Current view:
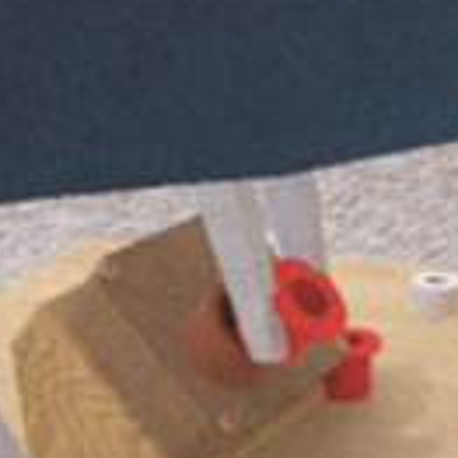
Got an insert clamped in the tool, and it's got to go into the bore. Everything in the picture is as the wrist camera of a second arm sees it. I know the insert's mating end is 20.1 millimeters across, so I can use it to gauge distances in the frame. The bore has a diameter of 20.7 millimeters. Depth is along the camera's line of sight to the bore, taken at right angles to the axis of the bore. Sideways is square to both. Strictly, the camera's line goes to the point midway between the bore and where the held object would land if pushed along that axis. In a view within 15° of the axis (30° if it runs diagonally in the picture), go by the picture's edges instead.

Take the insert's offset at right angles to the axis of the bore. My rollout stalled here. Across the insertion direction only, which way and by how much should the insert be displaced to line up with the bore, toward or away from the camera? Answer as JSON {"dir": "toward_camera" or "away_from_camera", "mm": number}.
{"dir": "away_from_camera", "mm": 6}
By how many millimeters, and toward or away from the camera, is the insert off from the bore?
6 mm toward the camera.
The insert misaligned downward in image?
Yes
